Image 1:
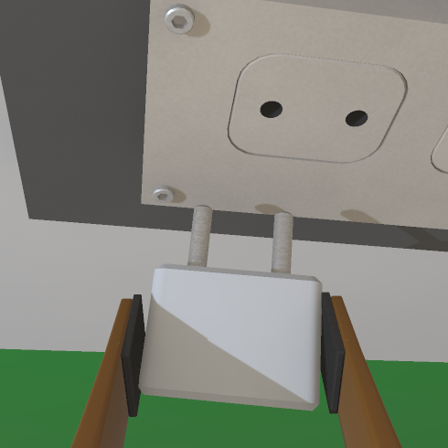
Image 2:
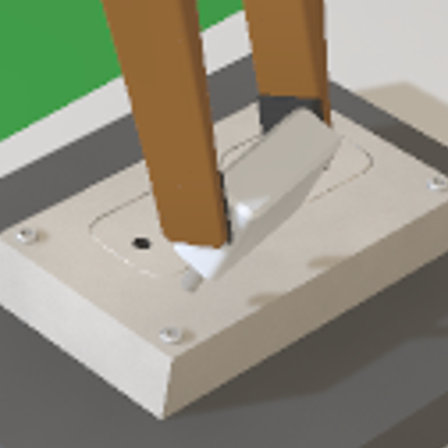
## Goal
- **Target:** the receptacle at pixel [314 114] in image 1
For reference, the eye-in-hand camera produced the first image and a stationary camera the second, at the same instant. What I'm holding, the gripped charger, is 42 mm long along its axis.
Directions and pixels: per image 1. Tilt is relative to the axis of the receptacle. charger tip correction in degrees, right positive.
-8
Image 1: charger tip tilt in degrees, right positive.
8
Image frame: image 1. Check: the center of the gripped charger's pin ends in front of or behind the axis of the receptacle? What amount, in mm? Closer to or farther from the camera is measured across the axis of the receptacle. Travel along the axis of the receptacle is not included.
20.1 mm behind
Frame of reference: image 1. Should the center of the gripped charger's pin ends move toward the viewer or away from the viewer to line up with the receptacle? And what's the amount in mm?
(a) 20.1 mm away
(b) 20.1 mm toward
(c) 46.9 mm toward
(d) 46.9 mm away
b
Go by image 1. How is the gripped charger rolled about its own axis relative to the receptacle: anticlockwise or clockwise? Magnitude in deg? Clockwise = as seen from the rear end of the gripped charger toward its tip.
8° anticlockwise
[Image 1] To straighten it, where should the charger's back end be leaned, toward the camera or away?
It should be leaned toward the camera.
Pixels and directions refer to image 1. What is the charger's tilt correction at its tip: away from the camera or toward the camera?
The tip needs 19° away from the camera.
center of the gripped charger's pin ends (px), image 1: [243, 210]
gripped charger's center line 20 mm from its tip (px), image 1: [236, 295]
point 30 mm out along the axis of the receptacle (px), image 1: [333, 225]
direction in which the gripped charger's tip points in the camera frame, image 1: [0.09, -0.92, 0.38]
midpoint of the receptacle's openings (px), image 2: [168, 229]
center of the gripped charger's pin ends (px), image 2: [212, 265]
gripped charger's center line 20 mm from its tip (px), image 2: [243, 216]
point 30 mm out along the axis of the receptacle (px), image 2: [185, 128]
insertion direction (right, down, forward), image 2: [-0.02, 0.70, 0.72]
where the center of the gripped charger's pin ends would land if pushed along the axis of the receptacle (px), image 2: [207, 294]
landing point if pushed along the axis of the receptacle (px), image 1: [242, 182]
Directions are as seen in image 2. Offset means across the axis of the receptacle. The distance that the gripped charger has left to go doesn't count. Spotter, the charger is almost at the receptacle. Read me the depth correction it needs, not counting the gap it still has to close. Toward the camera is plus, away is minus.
-24.1 mm
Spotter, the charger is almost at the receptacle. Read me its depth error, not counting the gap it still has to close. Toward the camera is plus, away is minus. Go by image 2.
+24.1 mm
